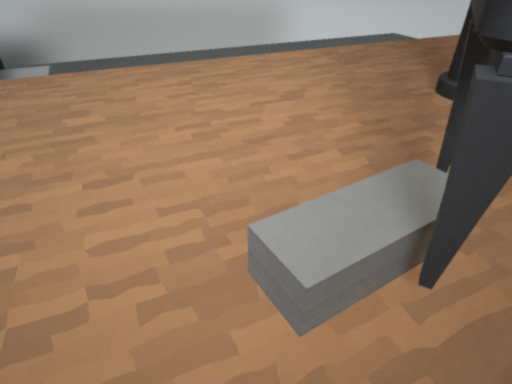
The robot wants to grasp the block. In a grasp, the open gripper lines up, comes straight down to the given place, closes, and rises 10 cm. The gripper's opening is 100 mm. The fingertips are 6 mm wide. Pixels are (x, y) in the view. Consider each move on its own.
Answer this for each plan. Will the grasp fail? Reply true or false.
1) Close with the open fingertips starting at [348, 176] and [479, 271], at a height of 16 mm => false
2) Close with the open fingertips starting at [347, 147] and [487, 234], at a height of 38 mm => true
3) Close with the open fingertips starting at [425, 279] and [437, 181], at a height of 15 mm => true
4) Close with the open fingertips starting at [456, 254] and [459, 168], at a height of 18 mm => true
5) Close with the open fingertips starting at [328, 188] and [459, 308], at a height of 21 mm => false
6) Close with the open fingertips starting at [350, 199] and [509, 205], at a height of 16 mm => true
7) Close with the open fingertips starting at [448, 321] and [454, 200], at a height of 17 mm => true
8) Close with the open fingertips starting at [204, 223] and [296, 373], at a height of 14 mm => true
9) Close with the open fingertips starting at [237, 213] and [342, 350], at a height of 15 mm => false
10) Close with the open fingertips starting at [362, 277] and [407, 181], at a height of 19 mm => true
